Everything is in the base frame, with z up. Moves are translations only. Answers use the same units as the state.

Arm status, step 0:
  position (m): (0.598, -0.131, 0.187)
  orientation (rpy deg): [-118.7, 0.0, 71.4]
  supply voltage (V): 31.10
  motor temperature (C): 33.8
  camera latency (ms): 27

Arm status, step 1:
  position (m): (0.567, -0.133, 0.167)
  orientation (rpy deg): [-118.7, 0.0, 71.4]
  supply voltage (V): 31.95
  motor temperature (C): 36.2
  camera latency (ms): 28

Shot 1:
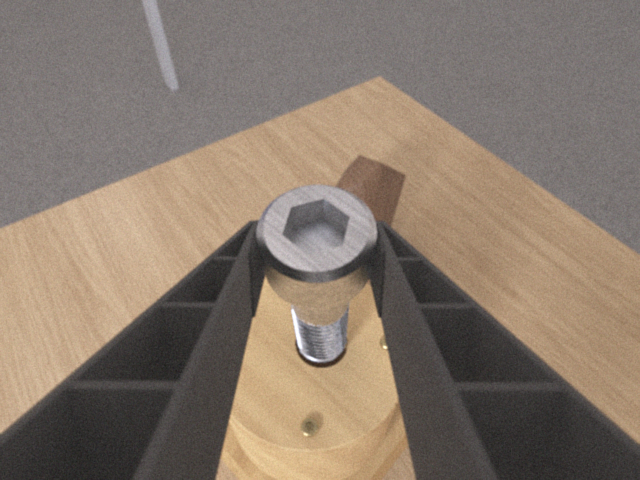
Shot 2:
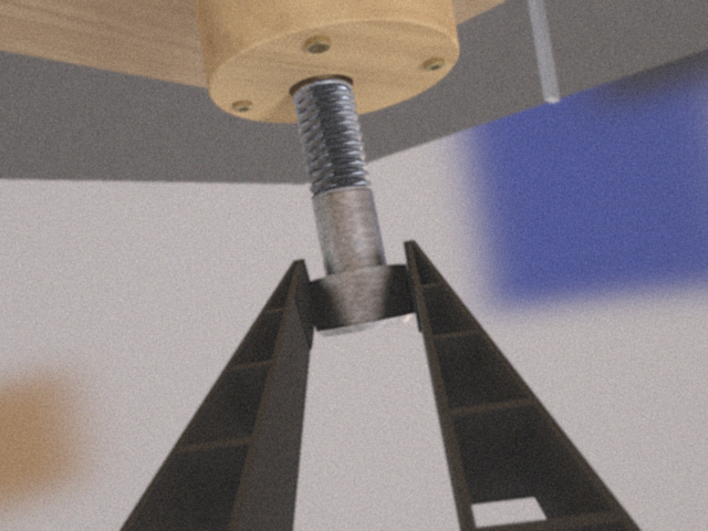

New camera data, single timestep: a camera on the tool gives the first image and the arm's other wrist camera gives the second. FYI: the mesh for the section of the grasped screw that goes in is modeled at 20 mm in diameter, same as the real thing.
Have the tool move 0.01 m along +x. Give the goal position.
(0.577, -0.133, 0.167)
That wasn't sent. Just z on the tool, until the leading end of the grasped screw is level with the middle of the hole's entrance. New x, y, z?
(0.567, -0.133, 0.166)
